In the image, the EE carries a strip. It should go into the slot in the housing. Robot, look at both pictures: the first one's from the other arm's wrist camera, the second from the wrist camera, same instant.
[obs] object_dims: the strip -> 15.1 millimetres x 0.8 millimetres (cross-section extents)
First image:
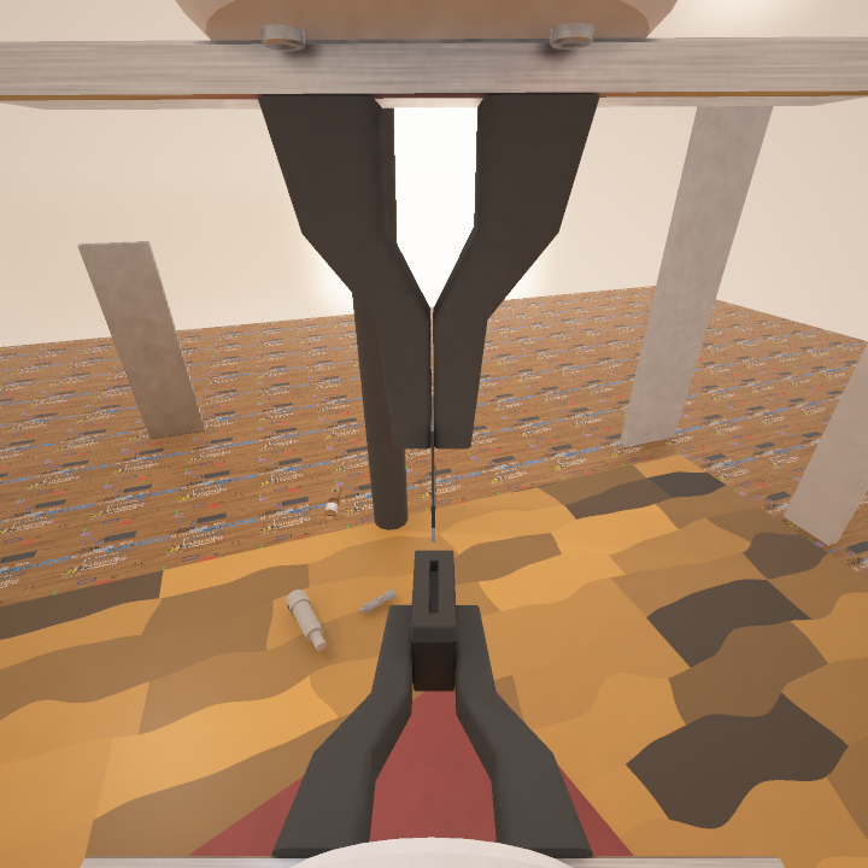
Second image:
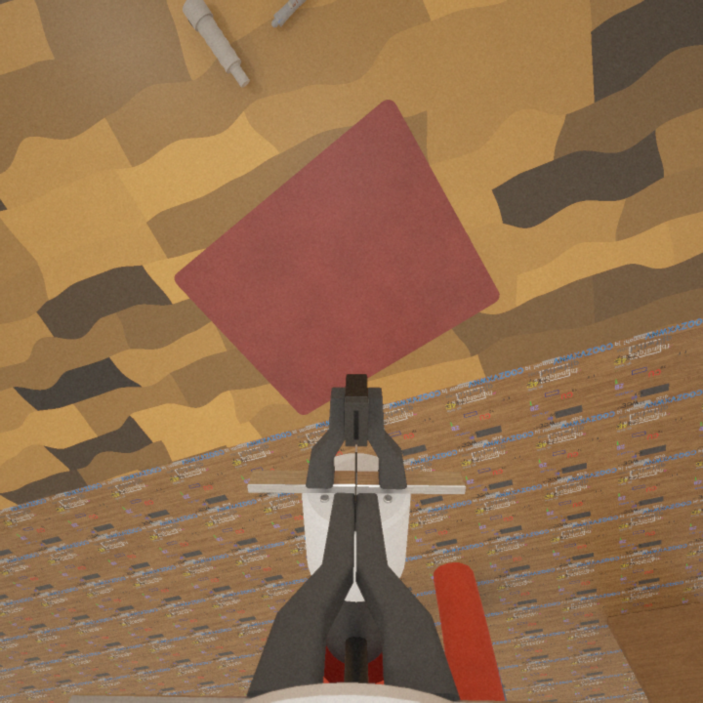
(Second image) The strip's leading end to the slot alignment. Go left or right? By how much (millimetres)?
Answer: 0.1 mm left
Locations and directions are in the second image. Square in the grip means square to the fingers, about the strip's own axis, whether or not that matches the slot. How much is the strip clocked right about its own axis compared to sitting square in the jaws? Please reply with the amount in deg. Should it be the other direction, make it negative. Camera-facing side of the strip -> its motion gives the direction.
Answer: 0
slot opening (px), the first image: (433, 584)
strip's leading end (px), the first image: (433, 518)
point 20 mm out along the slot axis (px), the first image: (433, 523)
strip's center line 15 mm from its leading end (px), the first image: (433, 464)
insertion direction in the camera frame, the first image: [0.00, 0.86, 0.51]
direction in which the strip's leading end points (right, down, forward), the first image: [0.00, 0.86, 0.51]
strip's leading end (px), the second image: (356, 459)
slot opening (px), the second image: (356, 426)
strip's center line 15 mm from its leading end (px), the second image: (355, 488)
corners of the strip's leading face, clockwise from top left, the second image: (355, 444), (357, 444), (357, 473), (355, 473)
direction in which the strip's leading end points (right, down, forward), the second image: [0.01, -0.46, 0.89]
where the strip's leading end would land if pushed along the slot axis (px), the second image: (356, 425)
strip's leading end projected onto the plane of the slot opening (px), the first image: (434, 584)
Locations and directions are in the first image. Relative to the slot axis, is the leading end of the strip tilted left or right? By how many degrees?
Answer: 0 deg
